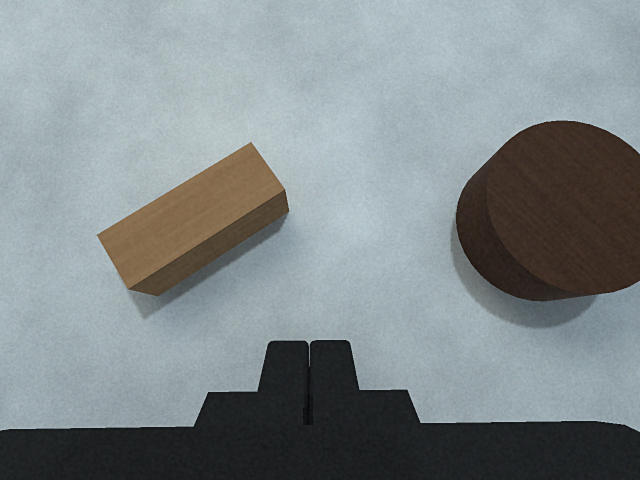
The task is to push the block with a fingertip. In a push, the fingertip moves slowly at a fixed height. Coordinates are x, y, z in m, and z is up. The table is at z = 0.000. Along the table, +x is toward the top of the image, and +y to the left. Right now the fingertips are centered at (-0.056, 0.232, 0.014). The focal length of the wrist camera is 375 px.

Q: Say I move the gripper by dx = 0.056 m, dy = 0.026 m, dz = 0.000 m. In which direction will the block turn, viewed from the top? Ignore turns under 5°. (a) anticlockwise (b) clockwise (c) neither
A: a
